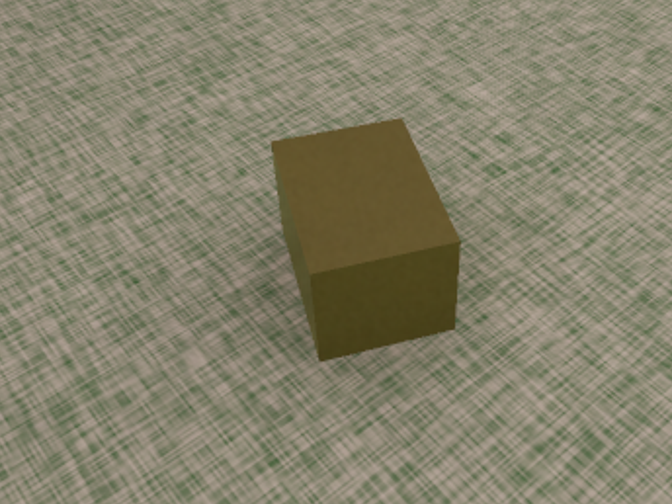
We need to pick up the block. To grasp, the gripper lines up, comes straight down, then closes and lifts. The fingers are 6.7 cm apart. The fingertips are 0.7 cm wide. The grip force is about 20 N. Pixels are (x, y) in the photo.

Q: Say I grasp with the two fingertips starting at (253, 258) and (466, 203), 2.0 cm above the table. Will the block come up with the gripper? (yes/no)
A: yes
